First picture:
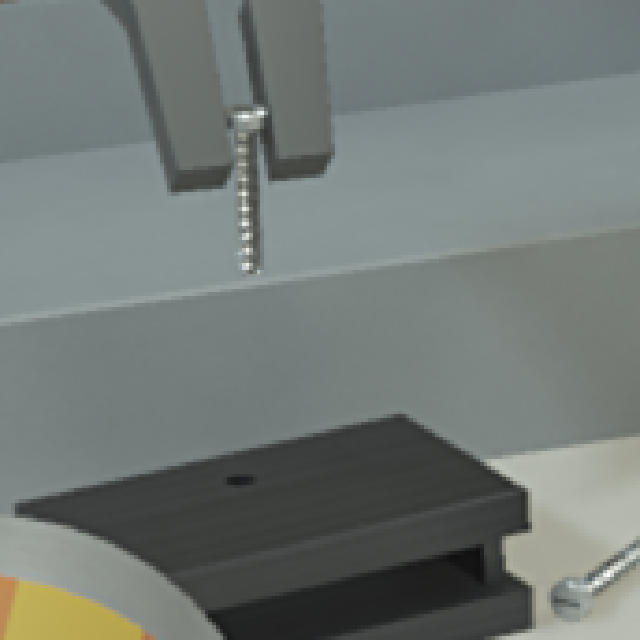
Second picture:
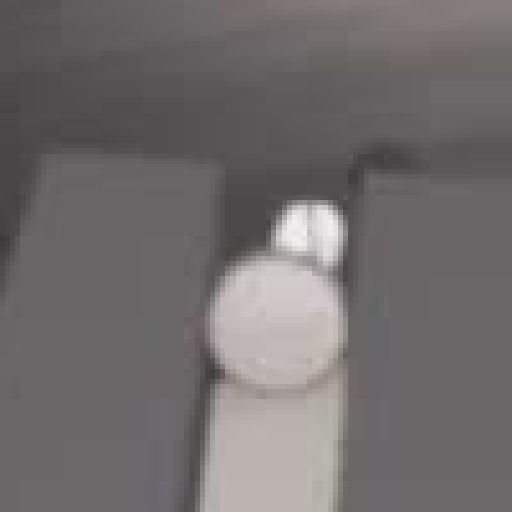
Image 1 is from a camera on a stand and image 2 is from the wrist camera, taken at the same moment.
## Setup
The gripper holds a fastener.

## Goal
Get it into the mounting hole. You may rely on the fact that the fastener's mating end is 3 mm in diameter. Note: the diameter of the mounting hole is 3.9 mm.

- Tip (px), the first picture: (252, 272)
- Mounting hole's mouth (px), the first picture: (240, 480)
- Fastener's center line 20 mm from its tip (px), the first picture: (245, 121)
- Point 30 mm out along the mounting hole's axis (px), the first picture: (226, 262)
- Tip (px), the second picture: (310, 235)
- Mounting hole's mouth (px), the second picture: (385, 177)
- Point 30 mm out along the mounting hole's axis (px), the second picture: (371, 281)
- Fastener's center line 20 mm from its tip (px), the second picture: (280, 319)
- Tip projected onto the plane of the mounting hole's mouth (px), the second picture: (334, 142)
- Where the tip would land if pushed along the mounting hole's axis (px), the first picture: (265, 482)
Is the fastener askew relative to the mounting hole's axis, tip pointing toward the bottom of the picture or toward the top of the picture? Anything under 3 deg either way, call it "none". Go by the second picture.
none
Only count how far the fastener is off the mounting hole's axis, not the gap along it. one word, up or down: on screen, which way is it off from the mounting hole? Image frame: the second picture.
up
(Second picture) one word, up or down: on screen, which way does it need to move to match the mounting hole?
down
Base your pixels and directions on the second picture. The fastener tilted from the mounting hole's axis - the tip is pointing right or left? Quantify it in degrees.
Right, 1 deg
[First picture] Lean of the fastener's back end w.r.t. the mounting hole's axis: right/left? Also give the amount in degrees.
Right, 1 deg
